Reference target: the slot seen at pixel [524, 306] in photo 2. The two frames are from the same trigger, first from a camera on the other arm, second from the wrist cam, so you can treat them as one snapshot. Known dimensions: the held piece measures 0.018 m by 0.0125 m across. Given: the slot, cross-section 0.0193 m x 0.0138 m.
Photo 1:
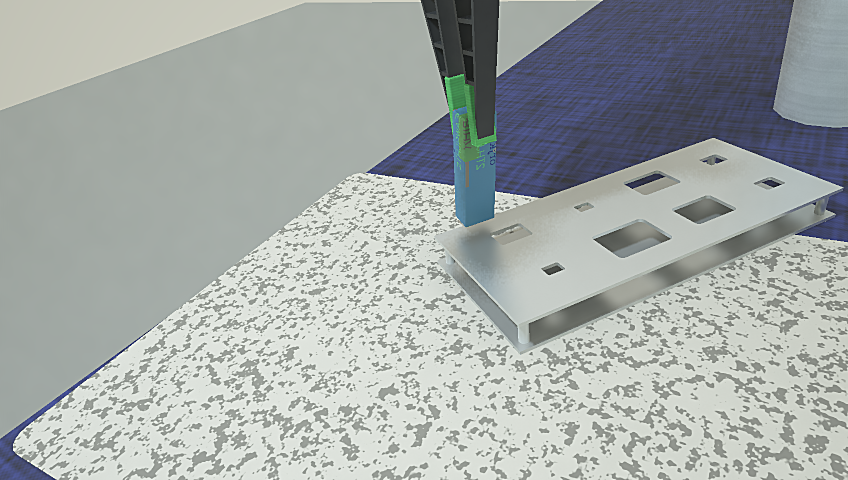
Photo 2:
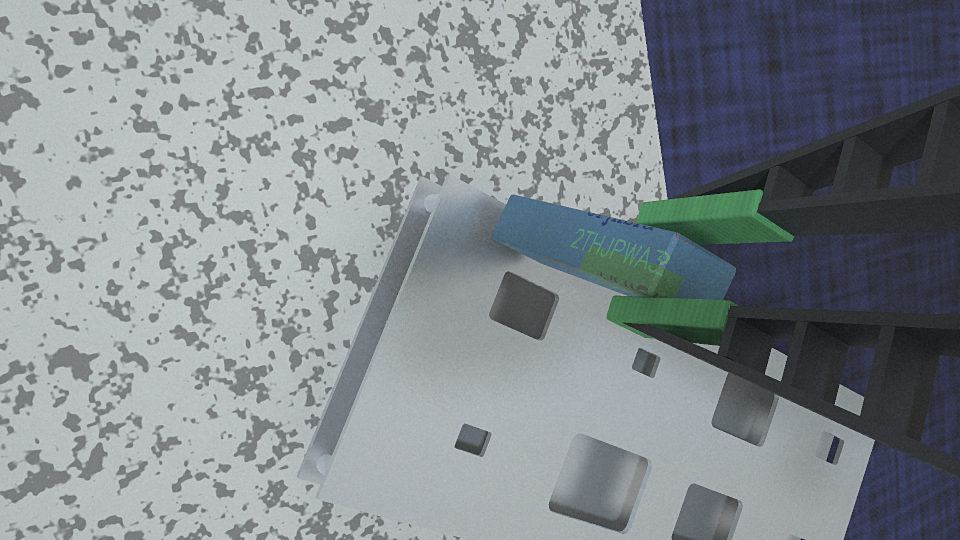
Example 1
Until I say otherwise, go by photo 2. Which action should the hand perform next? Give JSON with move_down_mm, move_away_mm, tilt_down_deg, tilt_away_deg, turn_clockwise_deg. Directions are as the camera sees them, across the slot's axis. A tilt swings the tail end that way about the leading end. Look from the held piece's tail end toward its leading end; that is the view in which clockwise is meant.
{"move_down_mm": 20.3, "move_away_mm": 6.4, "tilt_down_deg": -7, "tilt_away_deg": 2, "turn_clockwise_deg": 0}
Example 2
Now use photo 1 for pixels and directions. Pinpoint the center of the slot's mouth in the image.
(511, 233)
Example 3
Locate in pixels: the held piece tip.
(474, 217)
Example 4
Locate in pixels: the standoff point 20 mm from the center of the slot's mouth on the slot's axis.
(509, 201)
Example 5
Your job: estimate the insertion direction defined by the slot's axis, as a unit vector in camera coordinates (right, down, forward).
[0.12, 0.84, 0.53]
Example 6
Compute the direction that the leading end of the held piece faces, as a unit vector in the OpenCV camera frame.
[0.06, 0.77, 0.63]
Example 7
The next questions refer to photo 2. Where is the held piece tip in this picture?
(526, 229)
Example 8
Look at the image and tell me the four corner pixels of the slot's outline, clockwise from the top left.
(506, 269), (560, 295), (542, 342), (487, 317)
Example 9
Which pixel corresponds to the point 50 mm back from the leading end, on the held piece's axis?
(648, 266)
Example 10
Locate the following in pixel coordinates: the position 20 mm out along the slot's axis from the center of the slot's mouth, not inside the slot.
(568, 315)
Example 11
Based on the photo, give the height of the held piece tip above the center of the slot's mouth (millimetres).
5.7 mm
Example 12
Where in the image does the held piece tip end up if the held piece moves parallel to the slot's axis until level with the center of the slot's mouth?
(515, 228)
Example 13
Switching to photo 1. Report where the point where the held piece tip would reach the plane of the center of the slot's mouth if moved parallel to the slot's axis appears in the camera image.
(475, 226)
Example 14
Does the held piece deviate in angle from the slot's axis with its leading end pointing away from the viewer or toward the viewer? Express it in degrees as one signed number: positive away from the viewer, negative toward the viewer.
6
